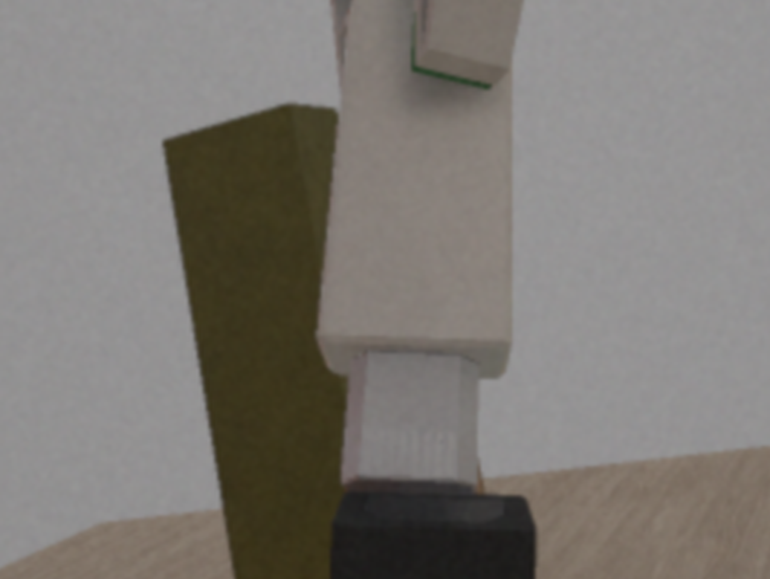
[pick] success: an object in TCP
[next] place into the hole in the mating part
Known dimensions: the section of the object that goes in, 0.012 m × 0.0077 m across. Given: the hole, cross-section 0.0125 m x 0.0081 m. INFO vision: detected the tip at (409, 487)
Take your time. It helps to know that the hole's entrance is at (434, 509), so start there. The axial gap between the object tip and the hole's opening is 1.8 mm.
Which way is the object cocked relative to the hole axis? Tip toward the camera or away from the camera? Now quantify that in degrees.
Toward, 21°

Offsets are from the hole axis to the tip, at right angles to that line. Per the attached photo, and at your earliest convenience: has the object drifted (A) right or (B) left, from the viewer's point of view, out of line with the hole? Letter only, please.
B
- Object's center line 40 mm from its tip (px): (428, 98)
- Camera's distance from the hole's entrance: 9.6 cm
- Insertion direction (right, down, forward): [-0.03, 0.99, -0.14]
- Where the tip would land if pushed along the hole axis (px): (408, 508)
